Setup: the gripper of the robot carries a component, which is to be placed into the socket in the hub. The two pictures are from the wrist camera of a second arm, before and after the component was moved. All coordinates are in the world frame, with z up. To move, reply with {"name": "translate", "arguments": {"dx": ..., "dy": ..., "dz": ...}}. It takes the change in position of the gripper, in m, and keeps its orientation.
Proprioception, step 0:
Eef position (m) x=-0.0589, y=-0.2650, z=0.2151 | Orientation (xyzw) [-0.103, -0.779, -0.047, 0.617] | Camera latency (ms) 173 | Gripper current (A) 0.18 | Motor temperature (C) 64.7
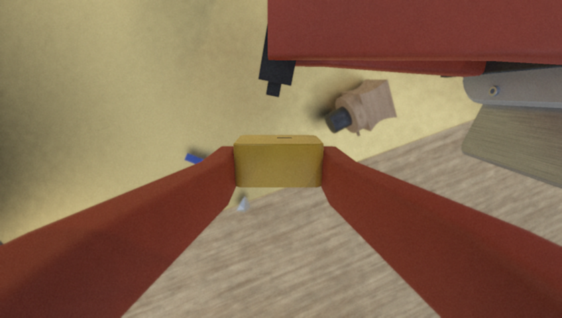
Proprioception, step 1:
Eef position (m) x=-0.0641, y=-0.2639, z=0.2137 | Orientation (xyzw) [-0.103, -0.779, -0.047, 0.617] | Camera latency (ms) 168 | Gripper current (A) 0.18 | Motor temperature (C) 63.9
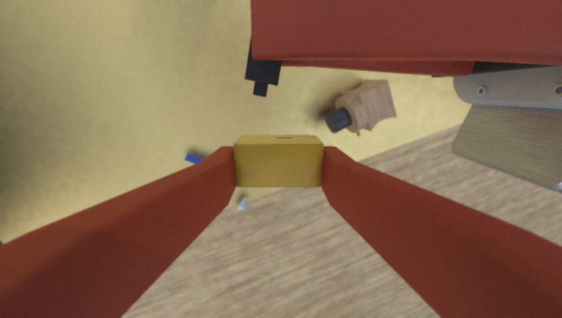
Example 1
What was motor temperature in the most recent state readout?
63.9 C
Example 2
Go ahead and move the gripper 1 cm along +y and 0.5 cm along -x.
{"name": "translate", "arguments": {"dx": -0.0050, "dy": 0.0100, "dz": 0.0000}}
